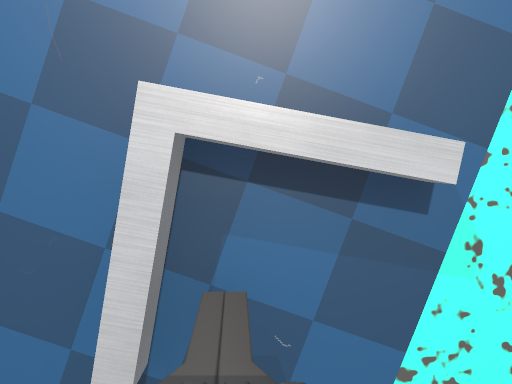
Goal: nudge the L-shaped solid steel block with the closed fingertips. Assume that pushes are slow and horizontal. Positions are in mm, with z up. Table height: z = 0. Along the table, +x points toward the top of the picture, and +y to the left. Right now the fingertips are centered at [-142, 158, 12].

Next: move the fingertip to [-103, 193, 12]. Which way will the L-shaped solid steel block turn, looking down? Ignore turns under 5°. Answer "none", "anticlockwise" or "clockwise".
clockwise

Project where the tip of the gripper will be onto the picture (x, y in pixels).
[124, 203]
